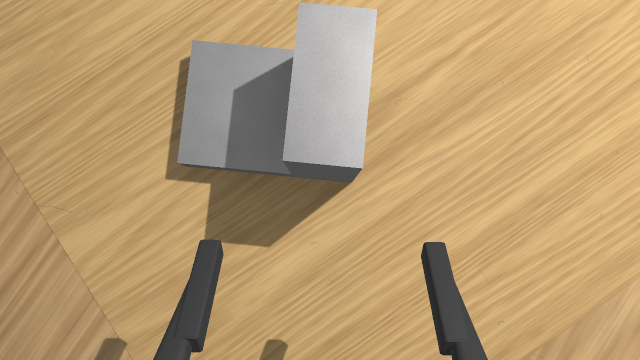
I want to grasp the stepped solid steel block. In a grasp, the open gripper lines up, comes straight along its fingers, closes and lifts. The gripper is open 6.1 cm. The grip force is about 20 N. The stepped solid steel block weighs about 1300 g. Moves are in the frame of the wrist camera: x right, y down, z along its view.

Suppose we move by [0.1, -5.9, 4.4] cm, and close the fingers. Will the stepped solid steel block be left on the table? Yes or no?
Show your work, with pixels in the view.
Open fingertips: [246, 83] and [400, 84]
Their height above the table: 5.1 cm
Way in: clear.
The fingers overlap it by 2.2 cm from their tips.
Width at the pads: 3.0 cm
Once gripped, the pads press on it head-on.
Weight: about 1300 g
Center of mass: [301, 106]
The pads can hold that.
Answer: No

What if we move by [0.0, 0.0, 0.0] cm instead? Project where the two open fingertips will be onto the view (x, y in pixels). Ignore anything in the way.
[223, 247] and [422, 249]

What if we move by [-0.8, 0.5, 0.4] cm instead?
[200, 261] and [394, 263]
